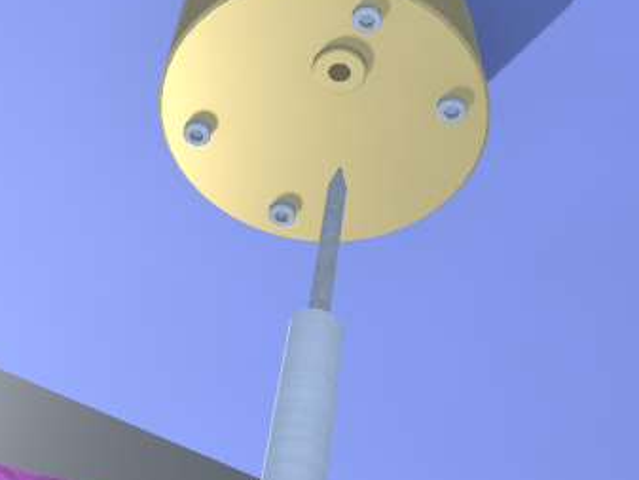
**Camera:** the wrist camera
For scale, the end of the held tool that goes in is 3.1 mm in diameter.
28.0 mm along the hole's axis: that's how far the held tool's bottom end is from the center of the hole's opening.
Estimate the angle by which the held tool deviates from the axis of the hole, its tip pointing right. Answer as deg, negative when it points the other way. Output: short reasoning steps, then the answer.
Tip at (340,168)
30 mm back along its center line: (317,318)
If it were straight, that would be at (340,320)
The difference has a component of 23.1 px left
At about 7.33 px/mm, that's 23.1 / 7.33 = 3.2 mm
Its back end leans asin(3.2 / 30) = 6° that way, so its tip points right
Answer: 6
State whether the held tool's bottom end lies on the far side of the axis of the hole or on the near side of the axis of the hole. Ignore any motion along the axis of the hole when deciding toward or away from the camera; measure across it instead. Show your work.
Tip at (340,168), hole at (339,72)
Gap along the axis ≈ 28.0 mm
Pushed straight in, it lands at (339,67)
Its miss has a component of 5.5 px to the near side
Scale that way ≈ 4.32 px/mm
Offset = 5.5 / 4.32 = 1.3 mm
Answer: Near side
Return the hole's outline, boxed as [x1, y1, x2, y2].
[328, 63, 350, 81]
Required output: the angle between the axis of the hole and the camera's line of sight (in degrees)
36
